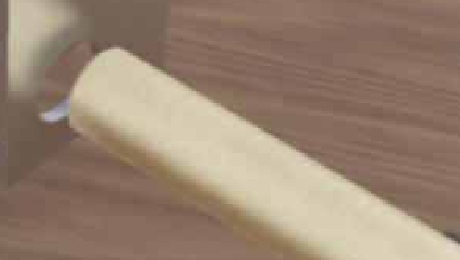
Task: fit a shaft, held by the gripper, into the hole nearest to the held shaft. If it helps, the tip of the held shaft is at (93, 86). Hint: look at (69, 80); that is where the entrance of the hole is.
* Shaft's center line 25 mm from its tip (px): (165, 129)
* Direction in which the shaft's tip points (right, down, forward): [-0.75, -0.47, 0.46]
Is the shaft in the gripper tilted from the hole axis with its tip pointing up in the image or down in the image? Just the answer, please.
Down
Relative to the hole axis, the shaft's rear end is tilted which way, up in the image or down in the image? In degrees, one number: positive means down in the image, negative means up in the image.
-3
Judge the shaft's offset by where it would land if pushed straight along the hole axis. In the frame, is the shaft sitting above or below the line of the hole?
Above
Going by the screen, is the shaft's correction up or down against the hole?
The correction is down on the screen.
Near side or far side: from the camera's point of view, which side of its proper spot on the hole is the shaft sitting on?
Far side
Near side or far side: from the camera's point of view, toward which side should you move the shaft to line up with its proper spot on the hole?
Near side
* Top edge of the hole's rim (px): (95, 41)
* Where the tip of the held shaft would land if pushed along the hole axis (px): (76, 75)
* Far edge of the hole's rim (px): (87, 92)
